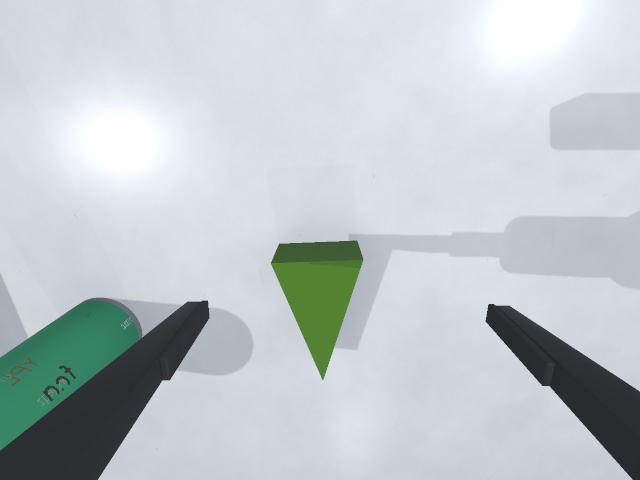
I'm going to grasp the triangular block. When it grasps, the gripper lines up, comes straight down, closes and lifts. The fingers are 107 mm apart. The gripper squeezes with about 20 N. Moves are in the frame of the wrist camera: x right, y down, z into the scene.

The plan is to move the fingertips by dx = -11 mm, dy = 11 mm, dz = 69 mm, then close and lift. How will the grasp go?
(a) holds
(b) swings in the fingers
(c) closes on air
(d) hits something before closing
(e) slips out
c

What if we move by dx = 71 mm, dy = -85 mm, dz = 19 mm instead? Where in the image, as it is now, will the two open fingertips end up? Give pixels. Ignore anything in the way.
(382, 109) and (625, 111)

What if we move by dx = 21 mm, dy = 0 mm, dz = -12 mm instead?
(258, 316) and (564, 320)

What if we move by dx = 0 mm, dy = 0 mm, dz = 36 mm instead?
(232, 294) and (450, 297)
